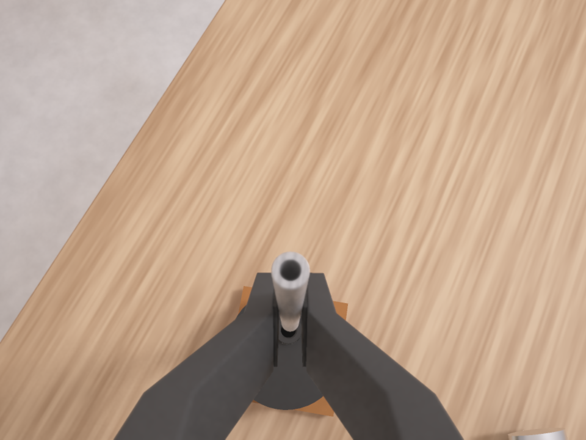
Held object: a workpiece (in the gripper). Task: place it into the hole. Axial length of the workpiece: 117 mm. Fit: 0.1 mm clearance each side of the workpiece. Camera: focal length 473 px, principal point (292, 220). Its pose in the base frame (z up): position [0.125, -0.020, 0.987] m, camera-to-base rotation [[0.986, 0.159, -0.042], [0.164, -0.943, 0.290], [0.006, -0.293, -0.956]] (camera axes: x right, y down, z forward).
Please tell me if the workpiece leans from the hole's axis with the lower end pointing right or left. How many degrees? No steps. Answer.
0°

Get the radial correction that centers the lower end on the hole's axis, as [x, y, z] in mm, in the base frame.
[-0.9, -0.5, 0.0]

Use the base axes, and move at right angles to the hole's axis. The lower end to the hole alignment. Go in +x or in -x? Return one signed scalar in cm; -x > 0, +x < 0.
0.09

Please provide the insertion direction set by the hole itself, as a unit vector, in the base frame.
[0.00, 0.00, -1.00]

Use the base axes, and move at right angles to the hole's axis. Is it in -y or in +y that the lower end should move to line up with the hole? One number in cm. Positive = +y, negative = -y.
-0.05

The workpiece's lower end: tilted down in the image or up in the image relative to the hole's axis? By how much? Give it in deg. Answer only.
0°

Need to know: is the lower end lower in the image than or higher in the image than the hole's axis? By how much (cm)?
Higher, 0.04 cm
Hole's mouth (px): (288, 329)
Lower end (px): (290, 322)
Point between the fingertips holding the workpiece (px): (290, 300)
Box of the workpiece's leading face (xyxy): [281, 313, 298, 331]
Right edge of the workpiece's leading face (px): (298, 322)
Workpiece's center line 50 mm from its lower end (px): (290, 309)
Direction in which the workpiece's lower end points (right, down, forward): [-0.01, 0.29, 0.96]

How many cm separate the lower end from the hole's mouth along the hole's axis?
Unclear when looking along the axis: probably 2.40 to 5.00 cm. A look from the side would help.
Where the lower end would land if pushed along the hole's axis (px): (290, 329)
